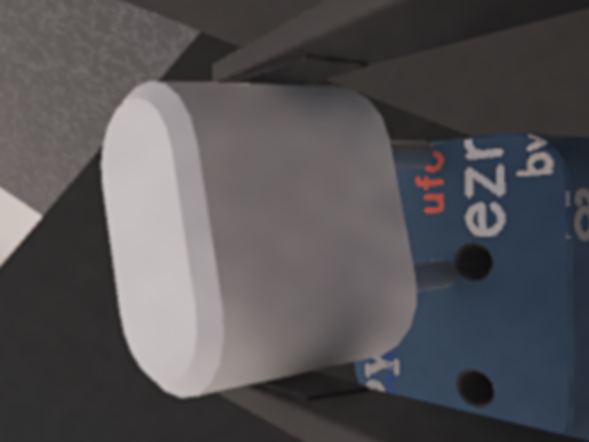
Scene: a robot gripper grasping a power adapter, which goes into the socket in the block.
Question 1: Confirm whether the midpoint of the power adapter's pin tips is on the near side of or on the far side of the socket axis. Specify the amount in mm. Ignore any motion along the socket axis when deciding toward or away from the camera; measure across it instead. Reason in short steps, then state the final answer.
Tip at (434, 213), socket at (474, 325)
Gap along the axis ≈ 0.7 mm
Pushed straight in, it lands at (437, 213)
Its miss has a component of 22.6 px to the far side
Scale that way ≈ 6.27 px/mm
Offset = 22.6 / 6.27 = 3.6 mm
=> far side, 3.6 mm

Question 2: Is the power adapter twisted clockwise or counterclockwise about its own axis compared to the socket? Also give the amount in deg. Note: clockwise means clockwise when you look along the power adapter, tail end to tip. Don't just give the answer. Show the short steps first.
Across its tip, its midline runs from (420, 141) to (448, 286)
Matched to the socket, that would run from (430, 139) to (438, 286)
So it's rolled about 9° counterclockwise
=> counterclockwise, 9 deg

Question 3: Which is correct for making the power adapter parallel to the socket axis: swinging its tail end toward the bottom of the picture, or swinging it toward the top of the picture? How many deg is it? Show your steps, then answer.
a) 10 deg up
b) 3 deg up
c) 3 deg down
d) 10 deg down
Tip at (434, 213)
50 mm back along its center line: (164, 237)
If it were straight, that would be at (163, 216)
The difference has a component of 20.7 px toward the bottom of the picture
At about 7.91 px/mm, that's 20.7 / 7.91 = 2.6 mm
Its tail end leans asin(2.6 / 50) = 3° that way, so its tip points toward the top of the picture
=> b

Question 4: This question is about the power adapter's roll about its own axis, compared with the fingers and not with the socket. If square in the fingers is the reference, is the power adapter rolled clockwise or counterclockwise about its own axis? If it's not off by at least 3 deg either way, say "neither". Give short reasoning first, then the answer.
Across its tip, its midline runs from (420, 141) to (448, 286)
Square in the fingers, that would run from (430, 139) to (438, 286)
So it's rolled about 9° counterclockwise
=> counterclockwise

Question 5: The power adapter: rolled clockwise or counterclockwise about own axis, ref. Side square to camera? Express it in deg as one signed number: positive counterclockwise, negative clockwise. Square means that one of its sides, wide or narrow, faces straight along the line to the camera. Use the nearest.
5
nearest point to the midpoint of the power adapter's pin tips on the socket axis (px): (471, 325)
